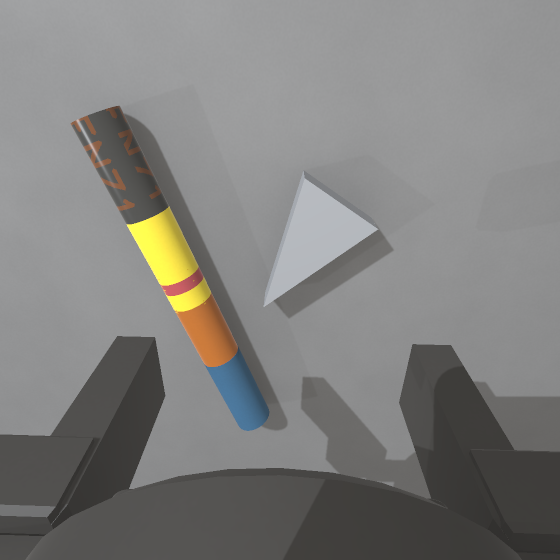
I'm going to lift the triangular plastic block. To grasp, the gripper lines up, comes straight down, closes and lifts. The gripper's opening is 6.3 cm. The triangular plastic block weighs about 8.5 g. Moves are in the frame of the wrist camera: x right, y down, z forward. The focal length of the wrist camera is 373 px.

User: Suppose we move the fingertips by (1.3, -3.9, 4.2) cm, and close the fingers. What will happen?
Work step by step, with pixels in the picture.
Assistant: Open fingertips: (231, 234) and (399, 238)
Their height above the table: 0.3 cm
Way in: clear.
The fingers overlap it by 0.9 cm from their tips.
Width at the pads: 3.4 cm
Once gripped, the pads press on it head-on.
Weight: about 8.5 g
Center of mass: (312, 235), 0.3 cm horizontally from the middle of where it's gripped
The pads can hold that.
Answer: It's held firmly, and lifts cleanly.
